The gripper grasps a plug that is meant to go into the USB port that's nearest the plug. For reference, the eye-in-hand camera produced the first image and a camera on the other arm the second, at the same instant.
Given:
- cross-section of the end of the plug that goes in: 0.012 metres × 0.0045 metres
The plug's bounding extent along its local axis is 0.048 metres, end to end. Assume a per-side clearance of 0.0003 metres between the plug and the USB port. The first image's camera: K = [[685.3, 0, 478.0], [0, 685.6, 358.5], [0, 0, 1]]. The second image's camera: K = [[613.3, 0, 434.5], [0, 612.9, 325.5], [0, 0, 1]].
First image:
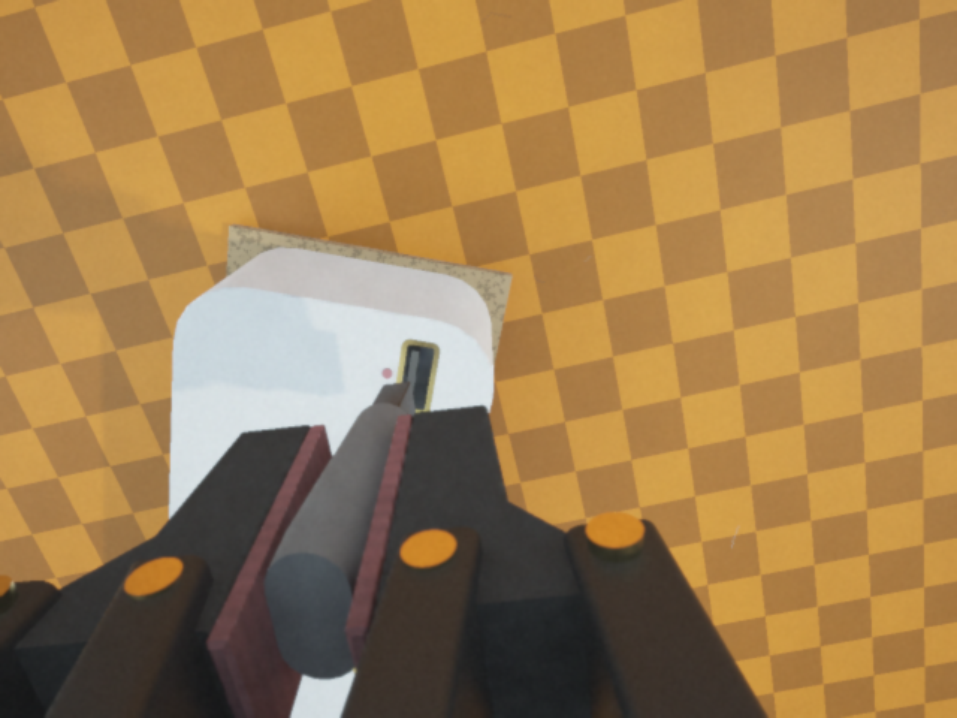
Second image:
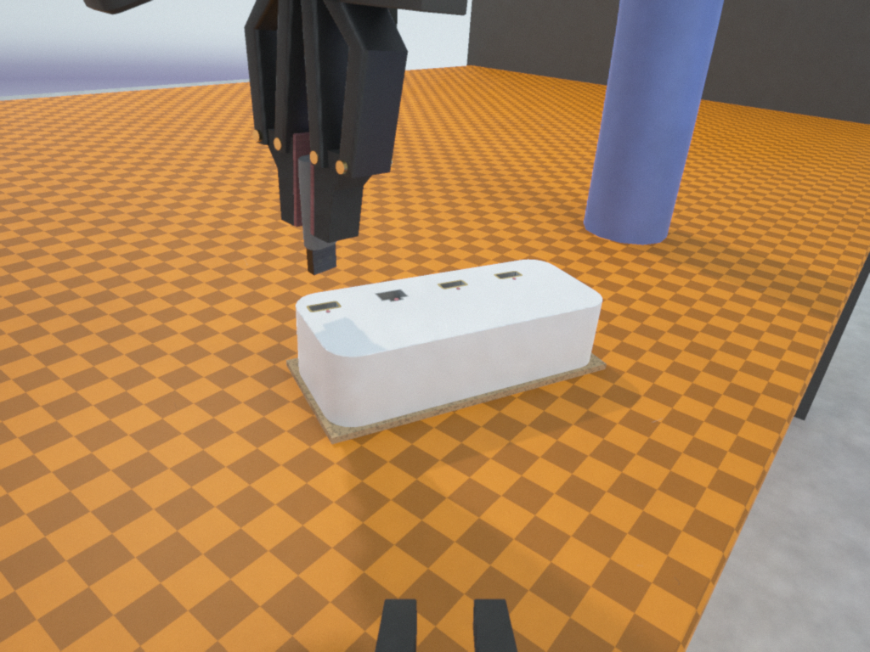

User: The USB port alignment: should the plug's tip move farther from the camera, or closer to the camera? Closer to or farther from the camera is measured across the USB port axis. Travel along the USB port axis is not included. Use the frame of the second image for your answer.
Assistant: Farther
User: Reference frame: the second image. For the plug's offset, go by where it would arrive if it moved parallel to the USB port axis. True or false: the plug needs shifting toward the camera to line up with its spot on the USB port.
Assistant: False
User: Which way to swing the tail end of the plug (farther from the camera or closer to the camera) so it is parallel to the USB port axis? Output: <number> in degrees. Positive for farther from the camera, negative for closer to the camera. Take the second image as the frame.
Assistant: 5
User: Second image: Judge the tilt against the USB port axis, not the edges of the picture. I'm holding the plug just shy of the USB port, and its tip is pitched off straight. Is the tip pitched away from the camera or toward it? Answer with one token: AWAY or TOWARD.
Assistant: AWAY
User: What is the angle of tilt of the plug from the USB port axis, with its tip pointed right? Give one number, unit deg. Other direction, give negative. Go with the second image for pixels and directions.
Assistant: 2
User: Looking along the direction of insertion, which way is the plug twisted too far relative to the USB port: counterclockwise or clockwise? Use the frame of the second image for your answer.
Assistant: counterclockwise
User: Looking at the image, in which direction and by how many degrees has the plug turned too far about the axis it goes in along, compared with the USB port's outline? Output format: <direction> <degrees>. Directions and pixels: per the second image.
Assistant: counterclockwise 18
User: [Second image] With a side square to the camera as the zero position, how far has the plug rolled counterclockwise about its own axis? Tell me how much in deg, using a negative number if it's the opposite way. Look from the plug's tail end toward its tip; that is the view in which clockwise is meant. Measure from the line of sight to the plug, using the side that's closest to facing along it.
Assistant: 35
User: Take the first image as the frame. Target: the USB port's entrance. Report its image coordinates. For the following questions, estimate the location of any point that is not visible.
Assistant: (416, 377)
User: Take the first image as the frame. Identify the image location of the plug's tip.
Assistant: (402, 418)
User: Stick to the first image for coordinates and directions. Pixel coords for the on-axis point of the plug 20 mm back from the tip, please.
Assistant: (377, 475)
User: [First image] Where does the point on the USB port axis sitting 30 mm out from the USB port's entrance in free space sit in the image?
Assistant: (398, 458)
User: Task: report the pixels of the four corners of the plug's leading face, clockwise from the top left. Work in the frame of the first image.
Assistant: (382, 383), (411, 380), (422, 451), (395, 454)
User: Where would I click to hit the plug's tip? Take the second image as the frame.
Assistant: (322, 269)
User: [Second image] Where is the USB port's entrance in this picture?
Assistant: (323, 306)
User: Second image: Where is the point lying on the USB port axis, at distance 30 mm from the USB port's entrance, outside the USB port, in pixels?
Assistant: (322, 242)
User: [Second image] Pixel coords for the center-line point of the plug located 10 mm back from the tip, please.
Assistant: (321, 248)
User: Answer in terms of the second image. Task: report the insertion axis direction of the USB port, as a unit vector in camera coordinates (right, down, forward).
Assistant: [-0.06, 0.87, 0.48]
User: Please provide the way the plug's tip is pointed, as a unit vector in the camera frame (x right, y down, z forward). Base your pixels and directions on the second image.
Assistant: [-0.05, 0.83, 0.56]
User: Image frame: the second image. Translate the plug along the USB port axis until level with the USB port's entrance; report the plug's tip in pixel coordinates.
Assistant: (323, 307)
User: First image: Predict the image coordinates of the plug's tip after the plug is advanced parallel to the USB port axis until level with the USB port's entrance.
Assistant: (413, 375)
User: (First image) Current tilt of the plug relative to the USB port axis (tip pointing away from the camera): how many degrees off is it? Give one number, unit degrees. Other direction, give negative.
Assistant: 3
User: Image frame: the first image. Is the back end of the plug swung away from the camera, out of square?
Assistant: No
